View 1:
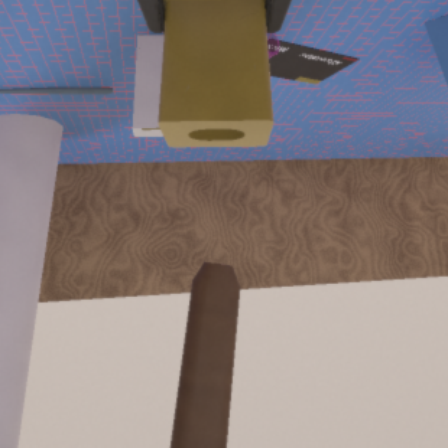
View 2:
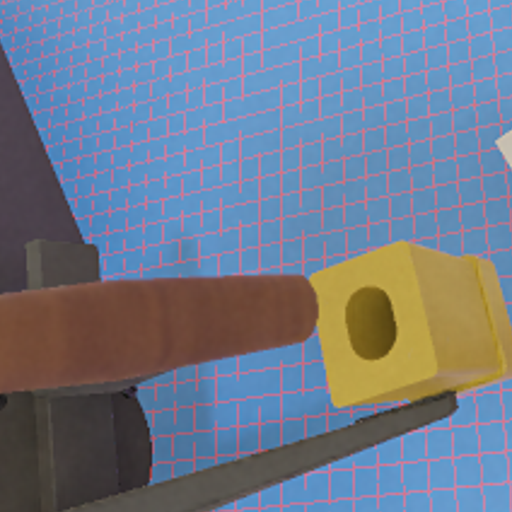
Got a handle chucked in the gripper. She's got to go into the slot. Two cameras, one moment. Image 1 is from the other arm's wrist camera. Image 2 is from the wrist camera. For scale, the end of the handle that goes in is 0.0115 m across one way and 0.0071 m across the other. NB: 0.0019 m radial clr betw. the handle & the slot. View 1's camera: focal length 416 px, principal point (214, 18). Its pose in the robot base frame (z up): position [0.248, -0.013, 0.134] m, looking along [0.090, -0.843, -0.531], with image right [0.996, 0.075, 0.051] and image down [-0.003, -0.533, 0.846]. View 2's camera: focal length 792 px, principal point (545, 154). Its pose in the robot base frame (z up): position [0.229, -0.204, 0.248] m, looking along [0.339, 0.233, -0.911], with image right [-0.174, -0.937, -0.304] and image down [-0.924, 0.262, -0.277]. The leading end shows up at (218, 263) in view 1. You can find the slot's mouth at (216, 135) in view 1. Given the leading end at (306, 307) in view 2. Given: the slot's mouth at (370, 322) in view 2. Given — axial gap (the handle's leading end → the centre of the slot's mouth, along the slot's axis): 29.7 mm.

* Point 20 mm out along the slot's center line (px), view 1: (217, 217)
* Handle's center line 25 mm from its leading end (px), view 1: (203, 400)
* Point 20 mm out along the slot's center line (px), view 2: (316, 318)
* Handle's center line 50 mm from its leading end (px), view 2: (79, 333)
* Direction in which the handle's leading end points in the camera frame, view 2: [0.20, 0.13, 0.97]
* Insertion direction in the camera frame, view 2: [0.29, 0.24, 0.93]
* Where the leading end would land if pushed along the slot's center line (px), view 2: (388, 315)
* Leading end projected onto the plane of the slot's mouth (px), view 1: (217, 139)
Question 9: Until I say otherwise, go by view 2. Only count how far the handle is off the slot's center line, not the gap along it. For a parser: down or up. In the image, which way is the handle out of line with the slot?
up
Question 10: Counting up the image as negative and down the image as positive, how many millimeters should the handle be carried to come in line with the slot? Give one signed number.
+2 mm
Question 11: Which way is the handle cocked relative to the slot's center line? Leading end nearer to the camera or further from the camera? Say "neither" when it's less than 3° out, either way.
Further
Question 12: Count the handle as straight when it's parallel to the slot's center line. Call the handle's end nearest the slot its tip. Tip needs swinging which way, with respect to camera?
Toward the camera.
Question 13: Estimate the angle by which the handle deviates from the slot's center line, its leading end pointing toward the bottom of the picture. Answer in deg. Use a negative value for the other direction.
-6.1
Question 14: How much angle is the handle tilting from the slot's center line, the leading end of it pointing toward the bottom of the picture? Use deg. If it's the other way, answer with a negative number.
-6.1
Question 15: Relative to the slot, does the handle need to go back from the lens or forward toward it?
Back from the lens, 4 mm.
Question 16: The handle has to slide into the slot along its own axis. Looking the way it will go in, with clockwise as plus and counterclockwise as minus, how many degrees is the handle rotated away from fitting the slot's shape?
+11.1°
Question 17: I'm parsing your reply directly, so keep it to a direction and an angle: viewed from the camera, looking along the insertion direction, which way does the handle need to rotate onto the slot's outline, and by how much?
counterclockwise 11.1°
